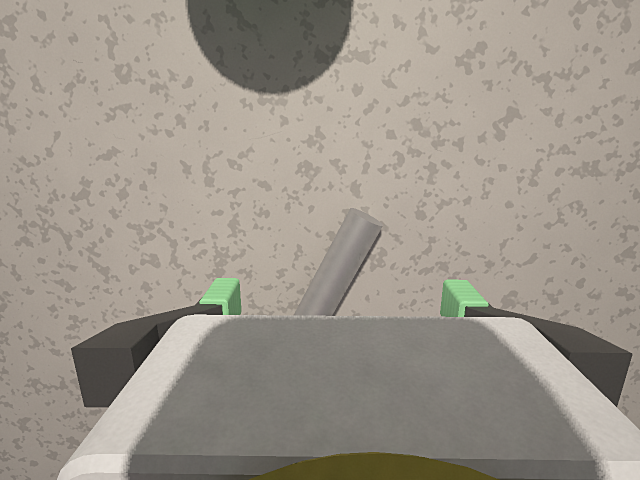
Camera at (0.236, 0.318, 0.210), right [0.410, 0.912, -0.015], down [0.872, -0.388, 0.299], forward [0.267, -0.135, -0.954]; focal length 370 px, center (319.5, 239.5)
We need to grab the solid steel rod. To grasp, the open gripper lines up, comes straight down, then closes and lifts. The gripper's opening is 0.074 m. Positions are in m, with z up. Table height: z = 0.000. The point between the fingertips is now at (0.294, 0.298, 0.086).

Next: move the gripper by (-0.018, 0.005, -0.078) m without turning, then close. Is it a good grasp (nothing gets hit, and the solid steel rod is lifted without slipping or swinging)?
No.
